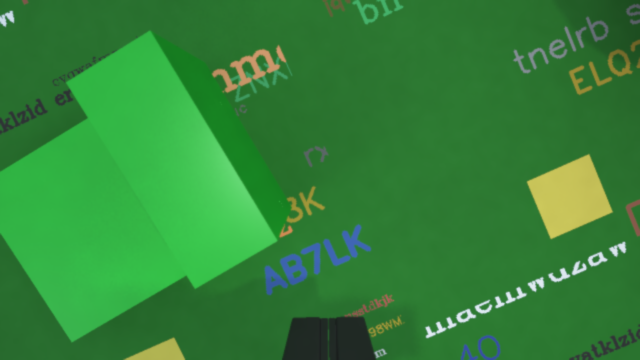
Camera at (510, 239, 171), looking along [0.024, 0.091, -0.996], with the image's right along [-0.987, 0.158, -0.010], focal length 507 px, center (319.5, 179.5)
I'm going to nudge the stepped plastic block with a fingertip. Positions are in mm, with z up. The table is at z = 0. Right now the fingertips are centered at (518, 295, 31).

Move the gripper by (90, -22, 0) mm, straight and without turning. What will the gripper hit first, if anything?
Nothing
